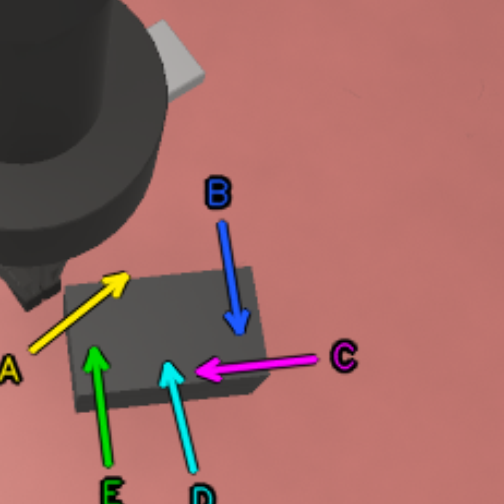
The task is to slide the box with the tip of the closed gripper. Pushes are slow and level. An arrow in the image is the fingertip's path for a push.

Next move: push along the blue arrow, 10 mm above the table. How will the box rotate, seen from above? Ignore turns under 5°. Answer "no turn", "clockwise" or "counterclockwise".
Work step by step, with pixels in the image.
The push goes from (221, 223) to (239, 331).
In the image, it goes mostly down.
The center of mass is at (161, 341). Projected to the push's height, it's at (159, 346).
The push's line passes right of the center of mass.
Pushing down, right of the center of mass, turns it clockwise.
Answer: clockwise
